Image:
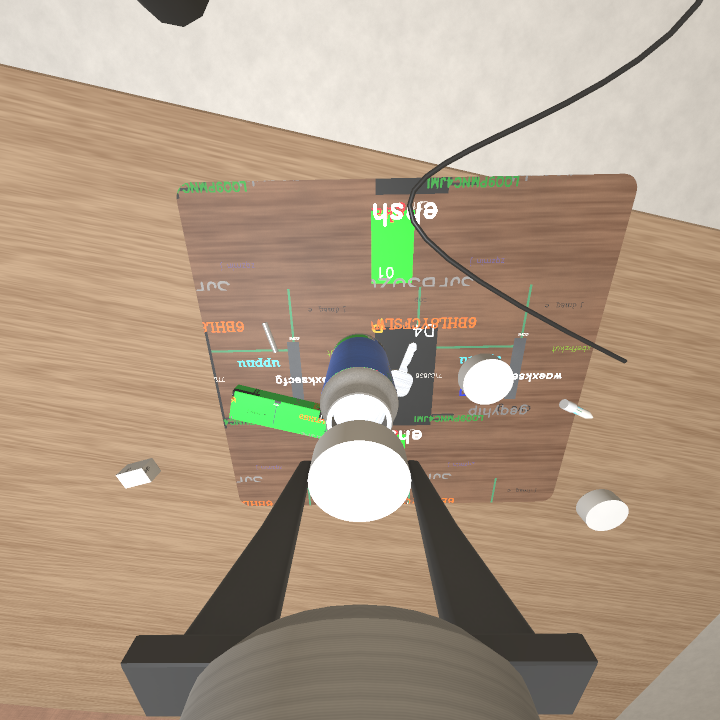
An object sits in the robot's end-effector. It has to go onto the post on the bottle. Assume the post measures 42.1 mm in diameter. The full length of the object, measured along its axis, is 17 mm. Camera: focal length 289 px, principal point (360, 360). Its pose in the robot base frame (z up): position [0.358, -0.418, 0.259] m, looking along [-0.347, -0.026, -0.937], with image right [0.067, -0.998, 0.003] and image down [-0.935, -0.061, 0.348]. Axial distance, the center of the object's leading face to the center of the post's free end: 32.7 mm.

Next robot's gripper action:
It's lined up and straight, so slide it straight on.
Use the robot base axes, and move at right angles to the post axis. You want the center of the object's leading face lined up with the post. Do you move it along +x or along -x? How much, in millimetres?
+x, 0.5 mm
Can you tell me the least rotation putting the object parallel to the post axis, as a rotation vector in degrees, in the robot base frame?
[0, 0, 0]
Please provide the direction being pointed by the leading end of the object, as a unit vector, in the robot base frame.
[0.00, 0.00, -1.00]
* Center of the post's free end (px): (359, 423)
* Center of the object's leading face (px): (359, 459)
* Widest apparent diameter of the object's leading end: 92 px
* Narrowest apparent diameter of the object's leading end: 75 px
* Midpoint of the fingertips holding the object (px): (359, 463)
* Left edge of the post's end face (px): (326, 423)
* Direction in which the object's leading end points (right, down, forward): [0.00, -0.35, 0.94]
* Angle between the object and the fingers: 0 deg
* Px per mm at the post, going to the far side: 1.4
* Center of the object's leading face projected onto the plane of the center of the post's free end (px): (359, 424)
